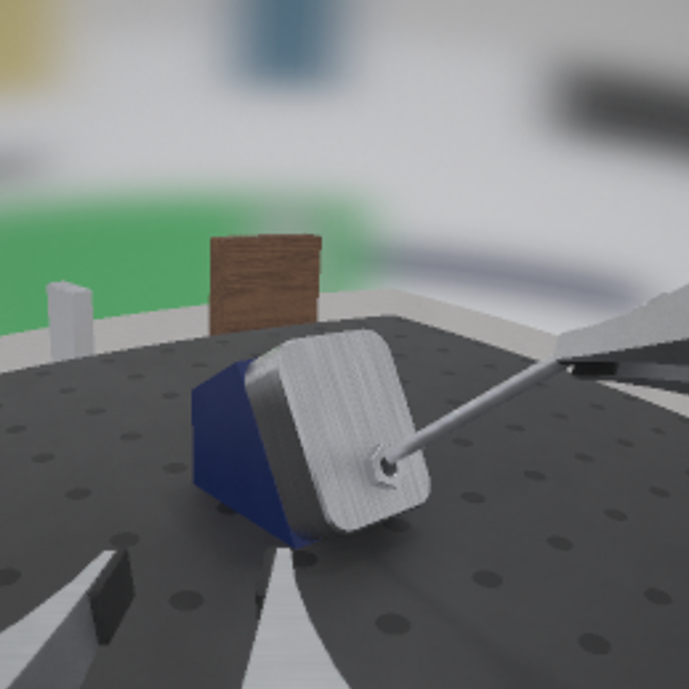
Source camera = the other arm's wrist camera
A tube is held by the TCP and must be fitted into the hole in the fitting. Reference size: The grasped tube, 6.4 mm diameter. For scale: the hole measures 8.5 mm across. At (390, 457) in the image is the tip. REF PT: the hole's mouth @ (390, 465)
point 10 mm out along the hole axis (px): (407, 460)
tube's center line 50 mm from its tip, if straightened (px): (487, 429)
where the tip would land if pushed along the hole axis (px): (389, 457)
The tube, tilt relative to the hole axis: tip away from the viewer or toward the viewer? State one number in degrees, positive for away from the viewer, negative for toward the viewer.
-6
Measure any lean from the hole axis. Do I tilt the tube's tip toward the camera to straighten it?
No.
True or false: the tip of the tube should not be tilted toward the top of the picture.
False
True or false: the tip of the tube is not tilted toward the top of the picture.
True
